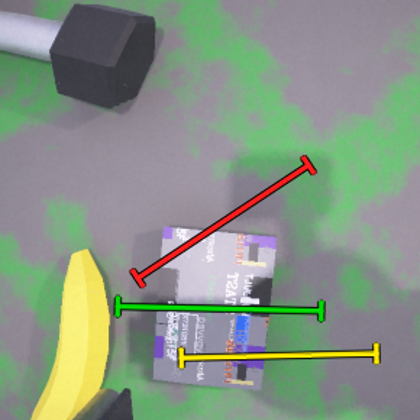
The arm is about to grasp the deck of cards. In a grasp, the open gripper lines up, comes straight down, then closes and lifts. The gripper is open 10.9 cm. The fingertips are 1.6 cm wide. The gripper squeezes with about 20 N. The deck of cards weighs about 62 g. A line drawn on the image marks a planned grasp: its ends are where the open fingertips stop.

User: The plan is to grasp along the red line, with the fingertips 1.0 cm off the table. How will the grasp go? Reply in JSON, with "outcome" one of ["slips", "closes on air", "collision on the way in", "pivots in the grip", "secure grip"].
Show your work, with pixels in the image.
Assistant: Open fingertips: (137, 278) and (308, 165)
Way in: clear.
The fingers overlap it by 0.7 cm from their tips.
They meet a corner or a slope.
That's too steep for friction to hold.
Answer: {"outcome": "slips"}
